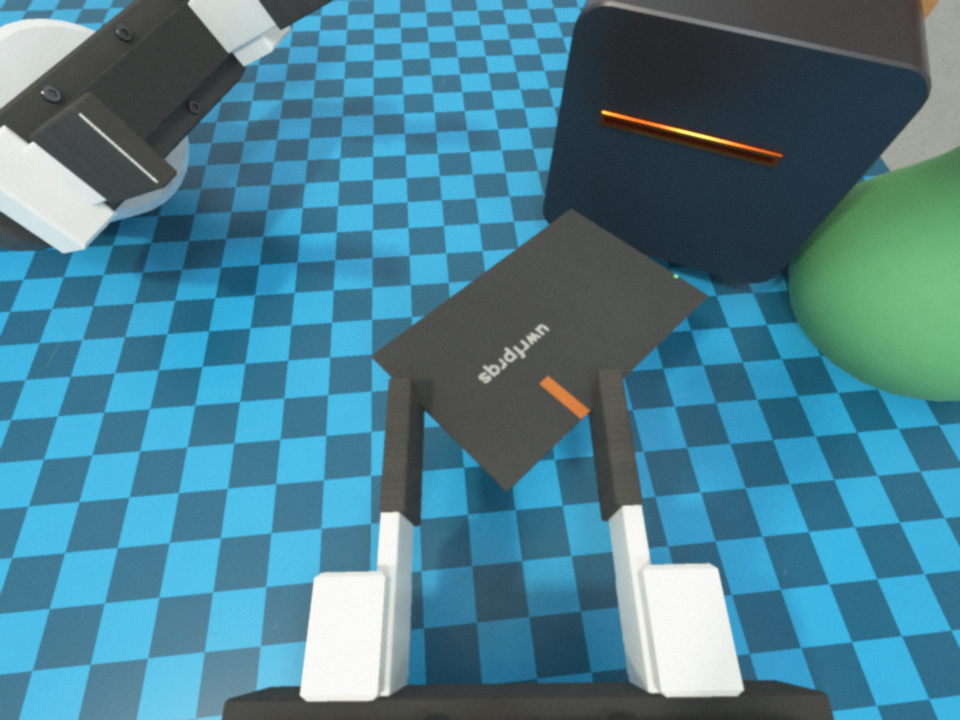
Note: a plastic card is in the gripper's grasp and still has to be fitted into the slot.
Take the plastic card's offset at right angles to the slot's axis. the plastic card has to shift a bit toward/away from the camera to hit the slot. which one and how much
toward, 15.9 mm
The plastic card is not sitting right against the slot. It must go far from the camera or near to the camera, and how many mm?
Near to the camera, by 15.9 mm.
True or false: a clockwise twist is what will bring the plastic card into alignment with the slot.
True
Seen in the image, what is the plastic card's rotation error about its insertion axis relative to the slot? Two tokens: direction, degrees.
anticlockwise 4
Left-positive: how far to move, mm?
-6.7 mm
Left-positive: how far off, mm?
6.7 mm
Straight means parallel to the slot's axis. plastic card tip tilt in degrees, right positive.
26
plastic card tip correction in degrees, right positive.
-26
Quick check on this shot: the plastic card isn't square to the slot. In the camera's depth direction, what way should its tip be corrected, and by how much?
Toward the camera, 4°
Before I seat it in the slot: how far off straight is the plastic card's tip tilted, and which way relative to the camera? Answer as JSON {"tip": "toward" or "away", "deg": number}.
{"tip": "away", "deg": 4}
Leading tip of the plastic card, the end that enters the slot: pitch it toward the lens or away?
Toward the lens
